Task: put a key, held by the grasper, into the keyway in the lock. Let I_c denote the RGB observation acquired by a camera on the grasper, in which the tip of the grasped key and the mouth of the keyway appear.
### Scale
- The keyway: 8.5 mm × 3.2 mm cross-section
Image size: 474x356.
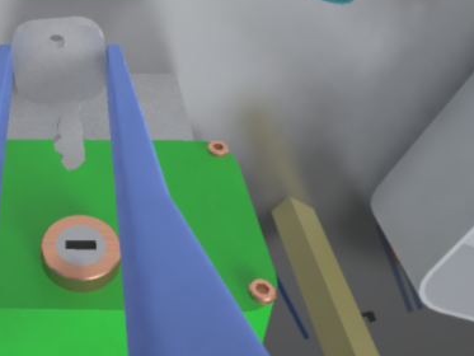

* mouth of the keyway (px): [80, 244]
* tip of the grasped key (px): [71, 166]
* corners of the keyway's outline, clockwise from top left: [65, 240], [96, 240], [96, 249], [65, 249]
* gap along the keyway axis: 20 mm
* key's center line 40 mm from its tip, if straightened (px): [72, 40]
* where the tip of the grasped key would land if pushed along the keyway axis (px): [70, 218]
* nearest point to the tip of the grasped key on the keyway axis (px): [81, 191]
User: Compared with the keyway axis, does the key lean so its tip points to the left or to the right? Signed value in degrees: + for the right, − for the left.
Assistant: 5
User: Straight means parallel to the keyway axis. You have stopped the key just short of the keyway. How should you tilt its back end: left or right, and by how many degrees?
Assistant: Right, 5°
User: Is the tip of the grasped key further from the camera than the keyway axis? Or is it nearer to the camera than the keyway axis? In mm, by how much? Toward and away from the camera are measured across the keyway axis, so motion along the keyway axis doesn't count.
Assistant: further, 9 mm
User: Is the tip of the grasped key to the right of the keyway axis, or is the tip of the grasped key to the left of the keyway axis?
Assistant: left
